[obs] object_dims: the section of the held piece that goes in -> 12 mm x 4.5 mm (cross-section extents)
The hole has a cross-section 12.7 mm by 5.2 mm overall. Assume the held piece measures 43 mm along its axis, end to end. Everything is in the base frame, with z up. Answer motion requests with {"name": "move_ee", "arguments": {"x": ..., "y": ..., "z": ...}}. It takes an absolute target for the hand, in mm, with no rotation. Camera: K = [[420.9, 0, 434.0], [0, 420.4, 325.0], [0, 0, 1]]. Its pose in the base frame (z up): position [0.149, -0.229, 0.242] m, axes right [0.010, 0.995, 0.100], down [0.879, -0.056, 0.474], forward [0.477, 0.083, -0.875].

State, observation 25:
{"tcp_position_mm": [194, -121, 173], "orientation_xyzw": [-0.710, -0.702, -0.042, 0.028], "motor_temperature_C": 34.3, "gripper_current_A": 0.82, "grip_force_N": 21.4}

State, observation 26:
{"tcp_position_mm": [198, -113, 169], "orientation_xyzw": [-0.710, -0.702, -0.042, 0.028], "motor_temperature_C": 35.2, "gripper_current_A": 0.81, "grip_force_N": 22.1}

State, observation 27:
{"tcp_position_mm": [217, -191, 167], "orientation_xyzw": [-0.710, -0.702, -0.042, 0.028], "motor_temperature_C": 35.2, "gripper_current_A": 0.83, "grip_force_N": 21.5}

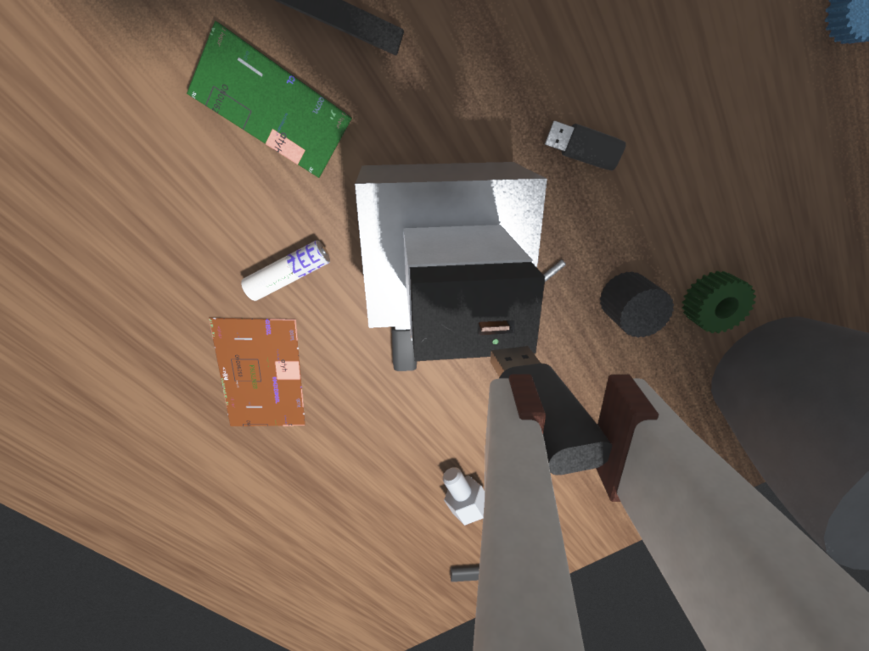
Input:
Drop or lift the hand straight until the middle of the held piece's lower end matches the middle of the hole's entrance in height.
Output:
{"name": "move_ee", "arguments": {"x": 217, "y": -191, "z": 150}}

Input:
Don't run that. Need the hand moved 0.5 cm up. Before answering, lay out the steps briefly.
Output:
Now at [217, -191, 167]
Move by [0, 0, 5]
x: 217 + 0 = 217
y: -191 + 0 = -191
z: 167 + 5 = 172
Final answer: {"name": "move_ee", "arguments": {"x": 217, "y": -191, "z": 172}}

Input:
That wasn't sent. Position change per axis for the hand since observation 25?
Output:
[23, -70, -6]
